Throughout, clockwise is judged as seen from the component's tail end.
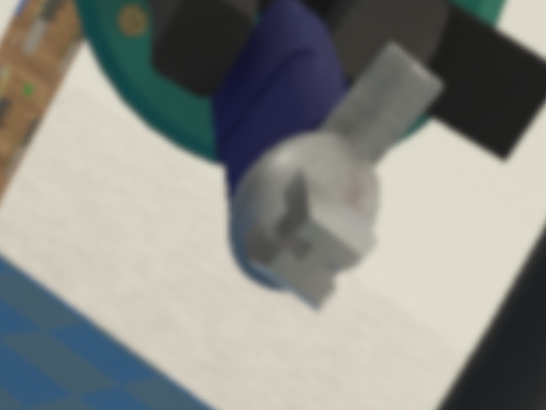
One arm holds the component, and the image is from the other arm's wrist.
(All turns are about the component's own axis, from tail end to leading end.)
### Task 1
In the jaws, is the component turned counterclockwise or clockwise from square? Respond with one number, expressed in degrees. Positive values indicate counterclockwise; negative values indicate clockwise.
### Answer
8
